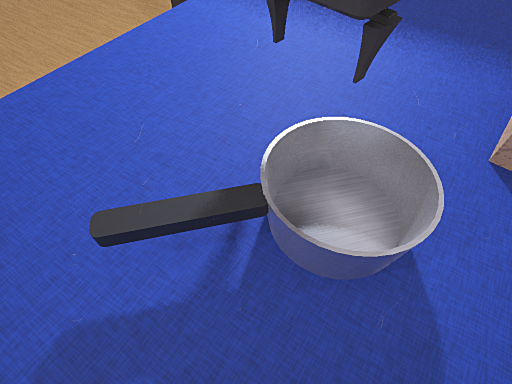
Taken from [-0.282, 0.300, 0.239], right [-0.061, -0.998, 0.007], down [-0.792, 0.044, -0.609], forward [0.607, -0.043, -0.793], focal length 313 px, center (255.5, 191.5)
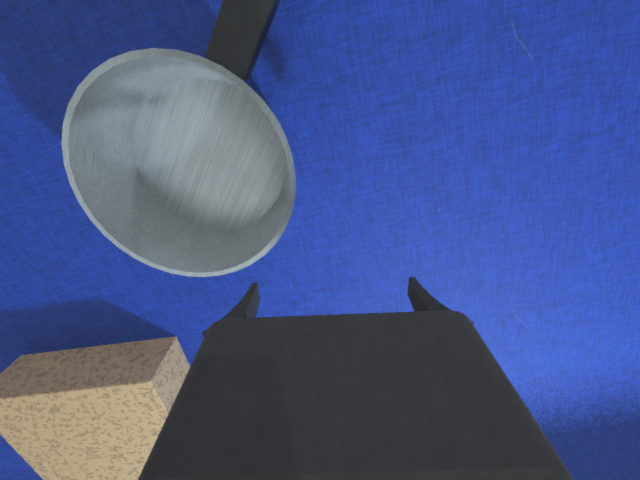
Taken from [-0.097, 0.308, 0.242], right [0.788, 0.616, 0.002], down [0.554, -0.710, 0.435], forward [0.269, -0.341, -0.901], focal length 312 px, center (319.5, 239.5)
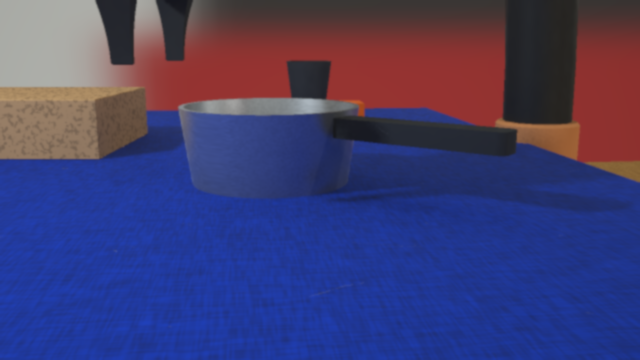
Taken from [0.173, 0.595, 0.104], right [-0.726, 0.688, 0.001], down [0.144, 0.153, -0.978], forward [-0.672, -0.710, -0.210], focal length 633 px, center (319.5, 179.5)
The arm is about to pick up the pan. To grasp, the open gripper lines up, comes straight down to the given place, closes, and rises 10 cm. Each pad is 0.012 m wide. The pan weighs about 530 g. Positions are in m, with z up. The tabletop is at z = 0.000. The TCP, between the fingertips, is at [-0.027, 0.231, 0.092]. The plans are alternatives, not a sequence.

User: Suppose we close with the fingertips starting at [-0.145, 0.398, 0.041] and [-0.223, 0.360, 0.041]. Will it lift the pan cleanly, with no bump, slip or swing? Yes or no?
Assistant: No

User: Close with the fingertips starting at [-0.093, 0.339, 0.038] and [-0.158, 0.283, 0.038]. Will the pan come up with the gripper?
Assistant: No

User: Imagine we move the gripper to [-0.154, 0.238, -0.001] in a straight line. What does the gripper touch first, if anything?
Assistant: The pan

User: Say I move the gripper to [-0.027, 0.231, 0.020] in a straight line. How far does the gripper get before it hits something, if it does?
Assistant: About 0.036 m

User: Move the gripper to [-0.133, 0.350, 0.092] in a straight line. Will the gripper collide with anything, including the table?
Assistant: No

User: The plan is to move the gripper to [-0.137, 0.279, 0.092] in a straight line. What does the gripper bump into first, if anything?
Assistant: Nothing
